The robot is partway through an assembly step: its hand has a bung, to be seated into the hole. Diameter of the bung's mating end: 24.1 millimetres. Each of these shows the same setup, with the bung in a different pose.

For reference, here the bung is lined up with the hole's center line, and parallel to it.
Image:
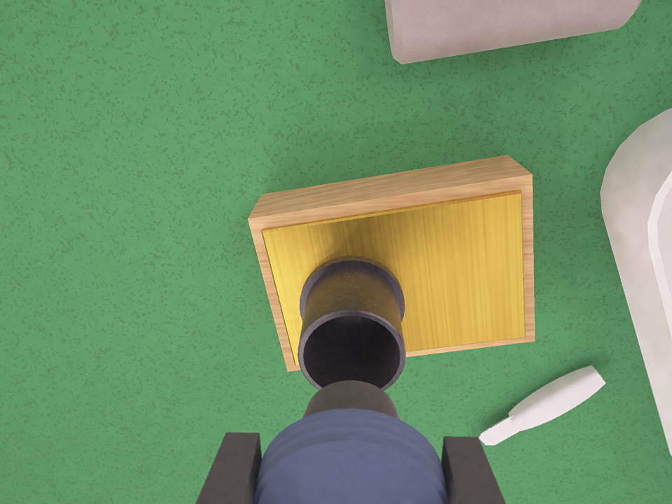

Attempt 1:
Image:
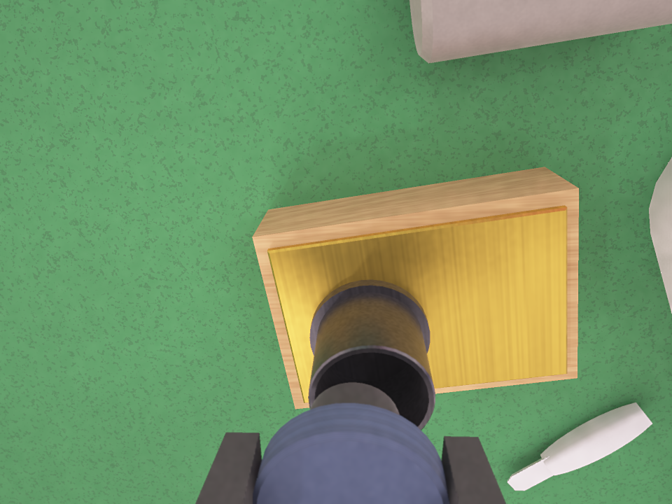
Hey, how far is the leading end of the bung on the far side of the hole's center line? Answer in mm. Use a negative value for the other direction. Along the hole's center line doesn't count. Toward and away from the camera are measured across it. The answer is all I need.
3.6
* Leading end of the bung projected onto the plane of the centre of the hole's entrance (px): [354, 413]
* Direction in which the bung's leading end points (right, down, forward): [0.06, -0.34, 0.94]

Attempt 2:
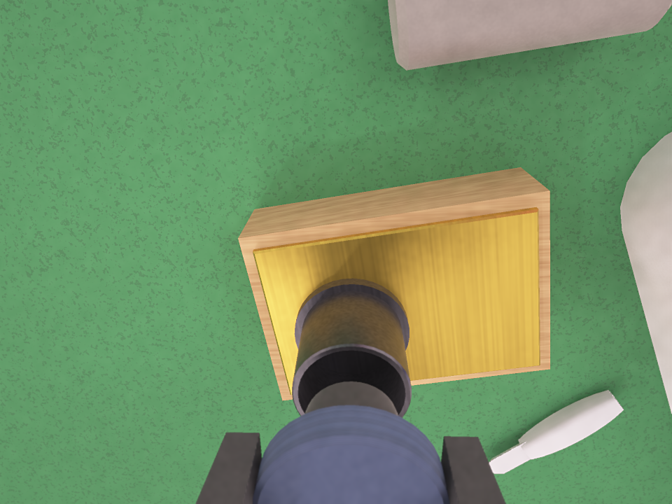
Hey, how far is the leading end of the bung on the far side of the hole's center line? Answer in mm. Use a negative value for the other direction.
0.0
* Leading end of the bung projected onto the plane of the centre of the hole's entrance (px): [351, 395]
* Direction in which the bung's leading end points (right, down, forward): [0.03, -0.36, 0.93]

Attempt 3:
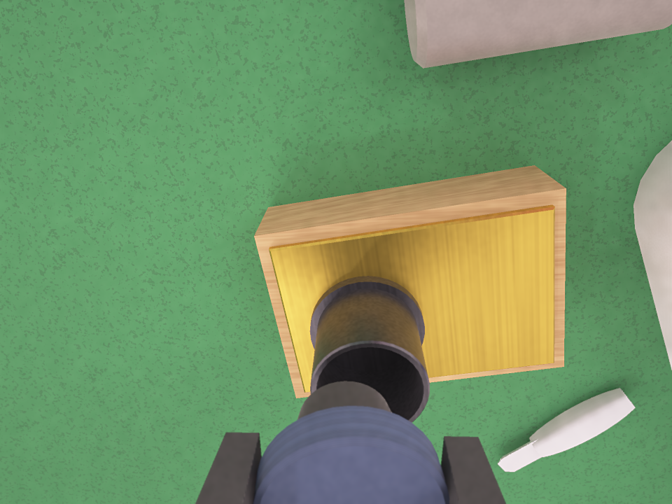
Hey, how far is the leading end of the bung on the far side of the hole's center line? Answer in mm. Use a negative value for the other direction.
0.2
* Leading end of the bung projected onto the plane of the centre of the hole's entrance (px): [345, 392]
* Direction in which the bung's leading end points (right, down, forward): [-0.04, -0.37, 0.93]

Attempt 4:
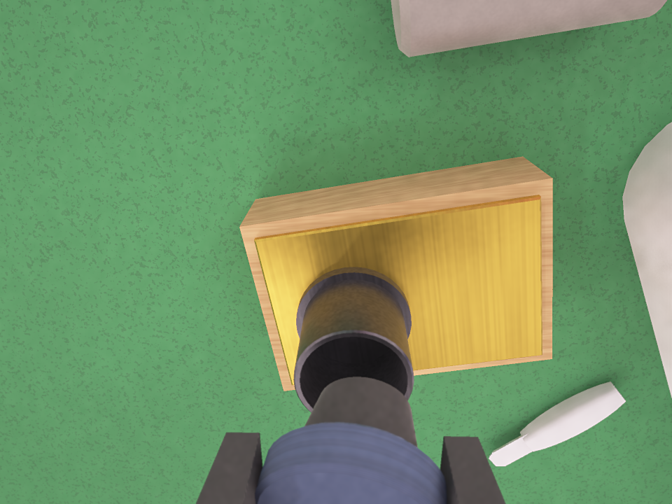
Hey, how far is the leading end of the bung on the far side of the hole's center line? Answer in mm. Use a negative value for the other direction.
-0.2
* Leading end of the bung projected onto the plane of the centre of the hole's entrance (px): [363, 381]
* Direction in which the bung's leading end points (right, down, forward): [0.17, -0.57, 0.81]

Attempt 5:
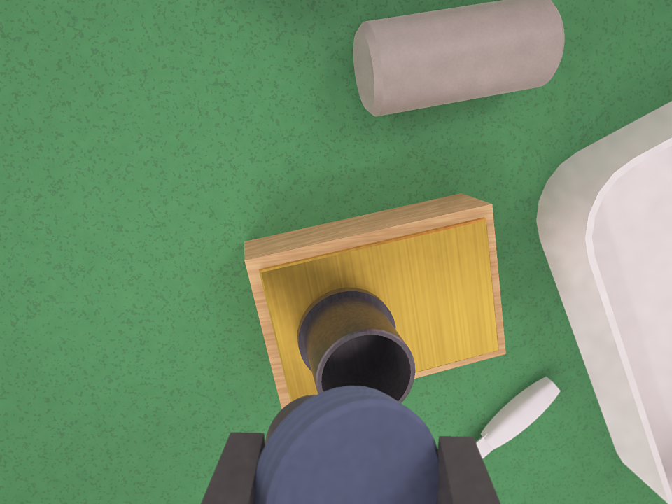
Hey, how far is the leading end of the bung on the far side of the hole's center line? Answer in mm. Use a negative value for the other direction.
-6.3
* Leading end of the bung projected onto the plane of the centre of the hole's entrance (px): [296, 380]
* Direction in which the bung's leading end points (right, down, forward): [-0.42, -0.06, 0.91]

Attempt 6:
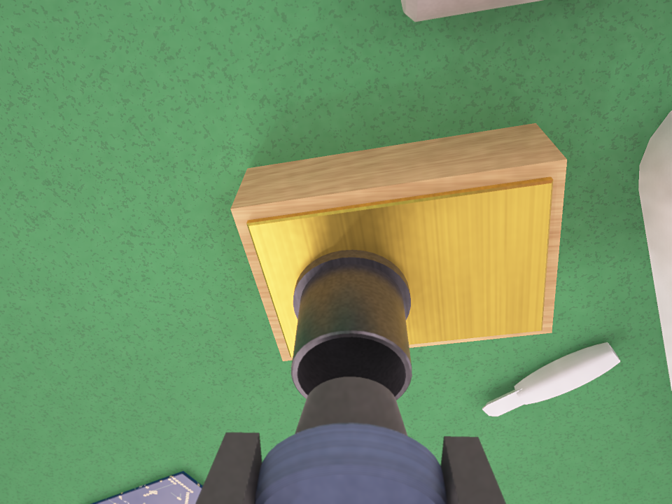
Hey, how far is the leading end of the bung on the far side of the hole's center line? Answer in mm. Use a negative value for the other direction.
-0.2
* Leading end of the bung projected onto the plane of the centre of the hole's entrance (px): [351, 375]
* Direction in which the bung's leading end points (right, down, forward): [0.03, -0.57, 0.82]

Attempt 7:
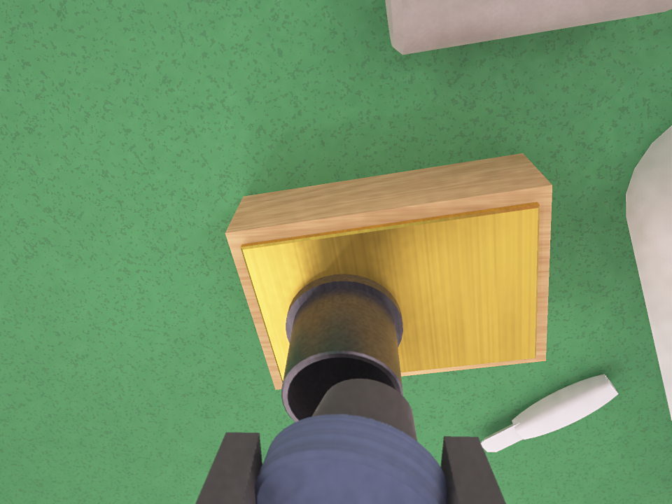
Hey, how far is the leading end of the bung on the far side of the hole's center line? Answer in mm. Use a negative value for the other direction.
-1.9
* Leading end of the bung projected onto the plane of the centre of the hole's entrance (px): [366, 393]
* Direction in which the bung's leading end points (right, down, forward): [0.20, -0.48, 0.85]
